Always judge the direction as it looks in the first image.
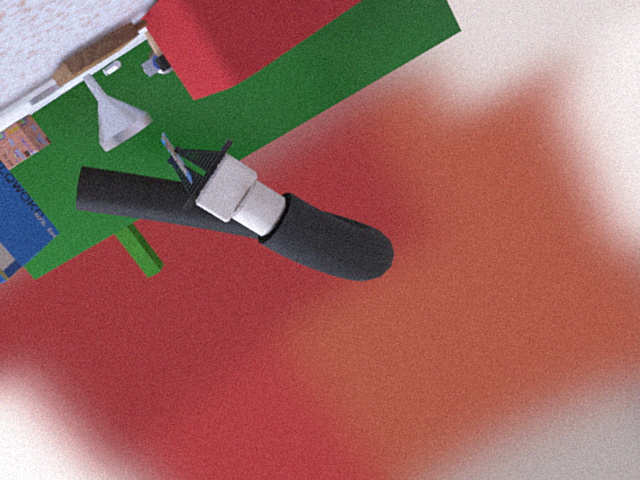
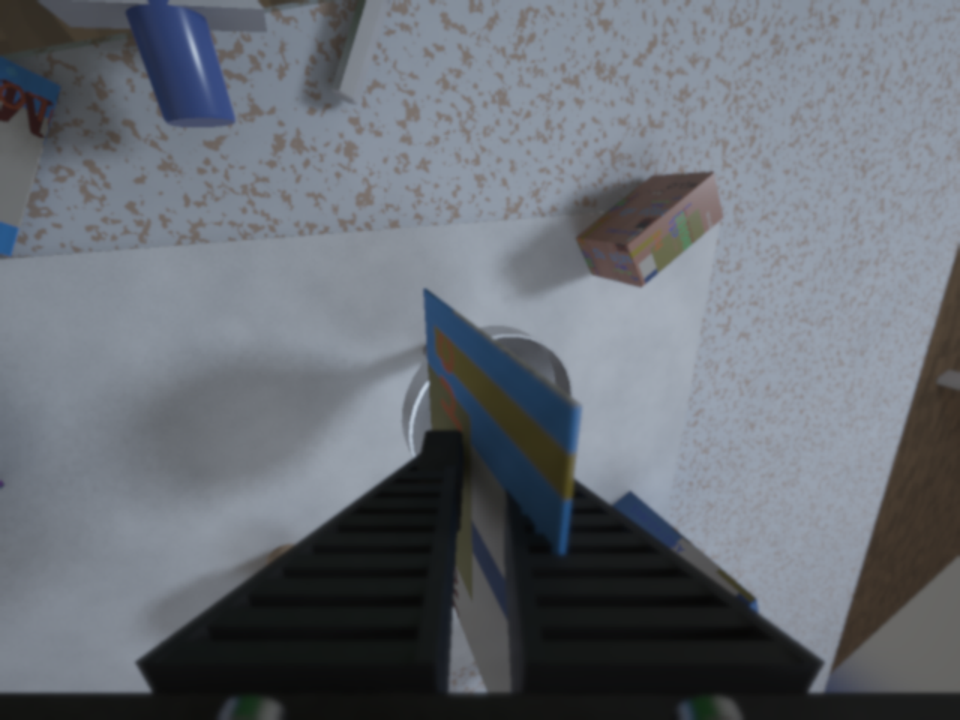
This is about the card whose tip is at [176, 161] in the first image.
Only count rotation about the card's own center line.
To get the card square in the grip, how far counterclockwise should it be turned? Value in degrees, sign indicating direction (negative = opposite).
24
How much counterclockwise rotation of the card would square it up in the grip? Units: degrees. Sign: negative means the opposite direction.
24
